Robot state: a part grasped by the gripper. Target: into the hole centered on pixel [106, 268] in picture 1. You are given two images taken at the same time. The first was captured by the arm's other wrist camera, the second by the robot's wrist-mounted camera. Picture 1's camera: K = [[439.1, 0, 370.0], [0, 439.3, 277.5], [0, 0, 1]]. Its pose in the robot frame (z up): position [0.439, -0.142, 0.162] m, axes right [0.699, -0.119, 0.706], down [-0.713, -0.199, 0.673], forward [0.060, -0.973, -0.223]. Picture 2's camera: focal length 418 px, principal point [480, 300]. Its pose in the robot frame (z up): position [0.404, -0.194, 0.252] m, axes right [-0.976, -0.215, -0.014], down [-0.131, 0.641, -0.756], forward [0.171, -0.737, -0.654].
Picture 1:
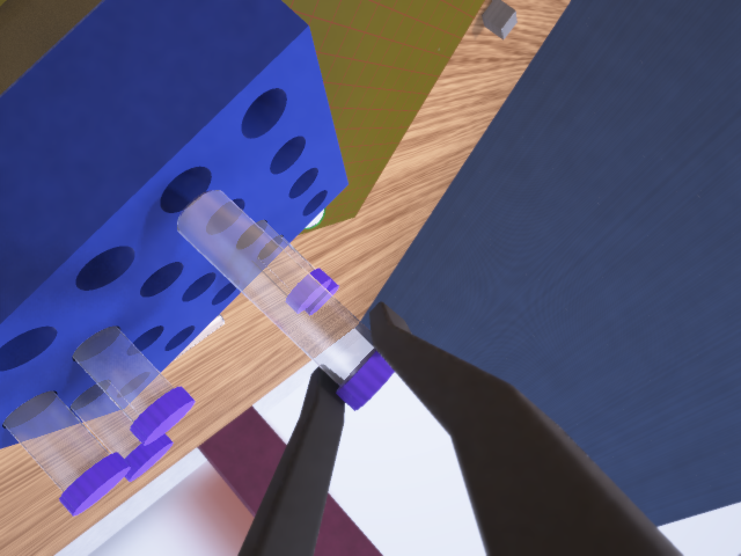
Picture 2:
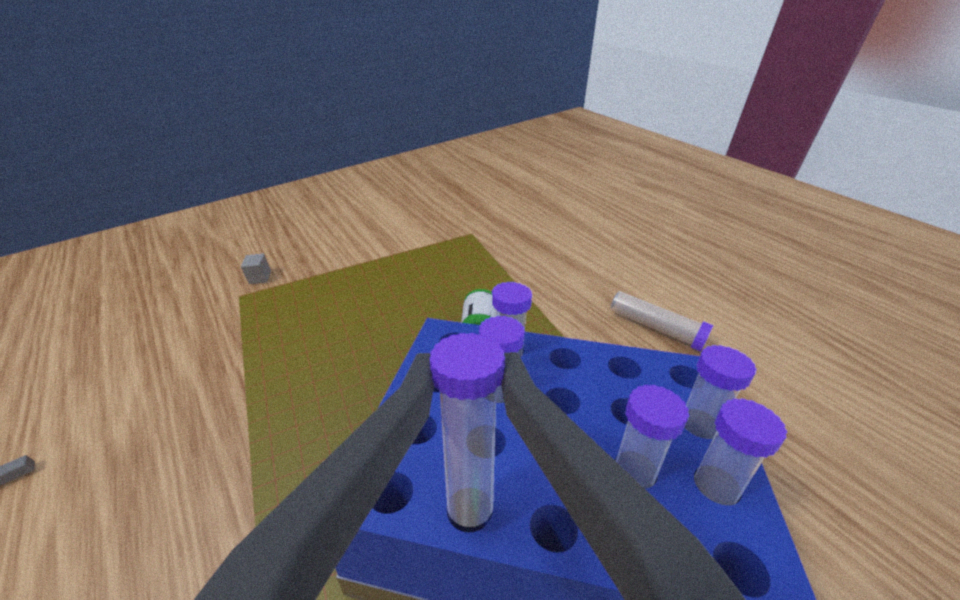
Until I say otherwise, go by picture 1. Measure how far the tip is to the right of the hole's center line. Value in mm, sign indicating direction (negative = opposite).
32.2
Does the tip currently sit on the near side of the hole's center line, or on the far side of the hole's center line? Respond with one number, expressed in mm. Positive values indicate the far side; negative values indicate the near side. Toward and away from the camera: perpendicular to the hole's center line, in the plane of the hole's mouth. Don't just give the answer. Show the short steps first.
Picture 1: tip at [199, 210], hole at [106, 268]
Picture 2: tip at [470, 505], hole at [553, 527]
Let g be the gap along the axis, d the offset away from picture 1's camera, and s the offset to the right in picture 1
s ≈ 32.2 mm
In picture 1 it looks 1.6 mm out along the axis: 0.89 g + 0.46 d - 0.05 s = 1.6
In picture 2 it looks -2.6 mm out along the axis: 0.49 g + 0.87 d + 0.09 s = -2.6
Solving: g = 9.7 mm, d = -11.8 mm
Answer: -11.8
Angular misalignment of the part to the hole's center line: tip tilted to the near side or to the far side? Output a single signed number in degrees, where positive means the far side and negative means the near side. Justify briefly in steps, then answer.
Tip at [199, 210]
50 mm back along its center line: [315, 320]
If it were straight, that would be at [312, 323]
The difference has a component of 0.9 px to the far side
At about 0.57 px/mm, that's 0.9 / 0.57 = 1.6 mm
Its tail end leans asin(1.6 / 50) = 2° that way, so its tip points to the near side
Answer: -2
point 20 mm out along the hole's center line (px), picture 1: [148, 312]
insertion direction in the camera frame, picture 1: [-0.72, -0.69, 0.09]
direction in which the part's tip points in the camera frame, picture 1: [-0.73, -0.68, 0.06]
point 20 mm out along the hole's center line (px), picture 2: [559, 499]
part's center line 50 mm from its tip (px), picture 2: [468, 417]
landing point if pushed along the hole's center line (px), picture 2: [470, 519]
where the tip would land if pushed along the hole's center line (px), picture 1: [178, 189]
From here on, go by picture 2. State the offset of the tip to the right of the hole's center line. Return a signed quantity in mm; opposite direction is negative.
-34.2
